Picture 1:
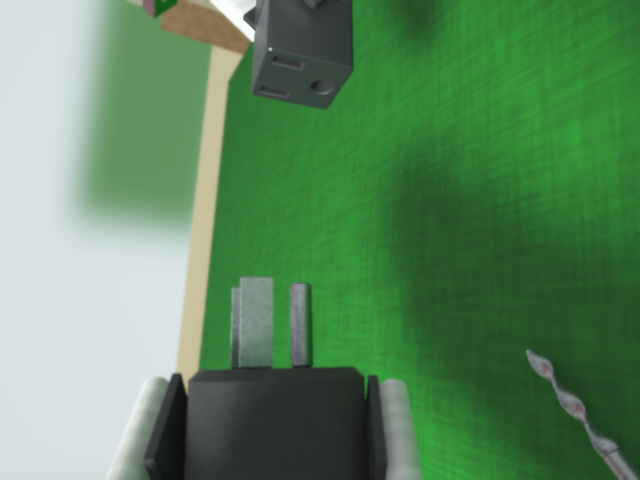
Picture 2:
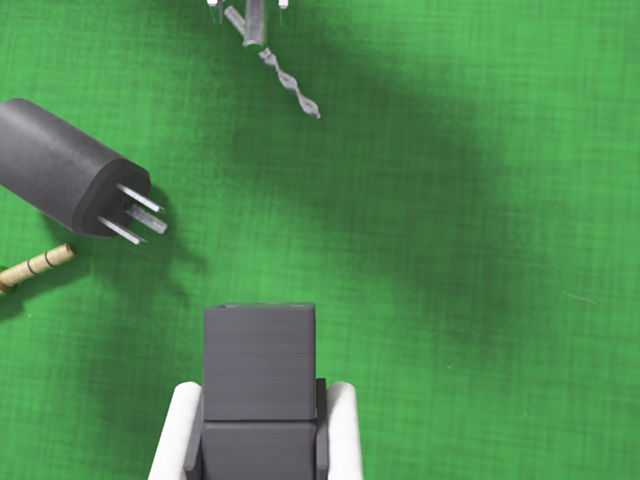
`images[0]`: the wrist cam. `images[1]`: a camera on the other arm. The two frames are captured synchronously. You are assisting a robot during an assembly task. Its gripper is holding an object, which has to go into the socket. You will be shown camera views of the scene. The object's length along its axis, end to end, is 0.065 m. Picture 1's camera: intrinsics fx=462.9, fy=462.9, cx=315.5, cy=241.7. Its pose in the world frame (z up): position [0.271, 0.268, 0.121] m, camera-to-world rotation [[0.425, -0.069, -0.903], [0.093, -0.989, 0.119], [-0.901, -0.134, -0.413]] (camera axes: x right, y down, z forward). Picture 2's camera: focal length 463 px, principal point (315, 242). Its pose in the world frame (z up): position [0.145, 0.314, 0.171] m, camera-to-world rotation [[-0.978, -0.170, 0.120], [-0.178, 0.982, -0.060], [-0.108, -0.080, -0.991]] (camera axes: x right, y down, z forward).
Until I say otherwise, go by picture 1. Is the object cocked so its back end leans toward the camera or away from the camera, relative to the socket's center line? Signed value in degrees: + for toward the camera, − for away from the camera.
-1

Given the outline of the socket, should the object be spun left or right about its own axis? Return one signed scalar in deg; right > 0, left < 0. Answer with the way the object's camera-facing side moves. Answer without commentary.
2

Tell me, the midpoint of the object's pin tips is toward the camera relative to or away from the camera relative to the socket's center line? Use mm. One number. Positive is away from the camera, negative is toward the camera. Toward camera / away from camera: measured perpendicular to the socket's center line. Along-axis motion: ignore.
-3.6

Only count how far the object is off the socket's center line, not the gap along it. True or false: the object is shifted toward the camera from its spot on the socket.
True

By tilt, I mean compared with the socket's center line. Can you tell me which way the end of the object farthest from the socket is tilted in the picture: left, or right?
Right

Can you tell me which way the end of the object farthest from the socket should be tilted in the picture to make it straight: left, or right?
Left

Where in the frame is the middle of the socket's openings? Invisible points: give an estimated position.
(300, 82)

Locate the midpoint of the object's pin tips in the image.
(274, 282)

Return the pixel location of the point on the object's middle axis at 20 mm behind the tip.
(274, 378)

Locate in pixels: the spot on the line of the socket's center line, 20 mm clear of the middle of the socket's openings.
(298, 152)

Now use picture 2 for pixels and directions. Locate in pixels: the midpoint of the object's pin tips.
(252, 32)

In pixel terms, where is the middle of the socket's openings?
(265, 304)

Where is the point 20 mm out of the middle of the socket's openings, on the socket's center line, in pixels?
(265, 204)

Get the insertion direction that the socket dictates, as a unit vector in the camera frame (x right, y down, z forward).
[0.01, 1.00, -0.09]

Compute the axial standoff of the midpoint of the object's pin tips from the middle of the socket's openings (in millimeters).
53.4

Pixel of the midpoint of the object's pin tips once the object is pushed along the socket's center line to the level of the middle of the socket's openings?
(250, 306)

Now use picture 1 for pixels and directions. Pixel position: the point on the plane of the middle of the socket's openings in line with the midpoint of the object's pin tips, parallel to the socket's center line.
(281, 73)

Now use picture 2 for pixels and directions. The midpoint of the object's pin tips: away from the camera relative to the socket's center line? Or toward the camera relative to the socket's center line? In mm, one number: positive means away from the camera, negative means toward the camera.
-5.2

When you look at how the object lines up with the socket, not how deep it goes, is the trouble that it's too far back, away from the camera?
No

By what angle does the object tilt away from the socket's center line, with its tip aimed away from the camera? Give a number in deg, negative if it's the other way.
-2
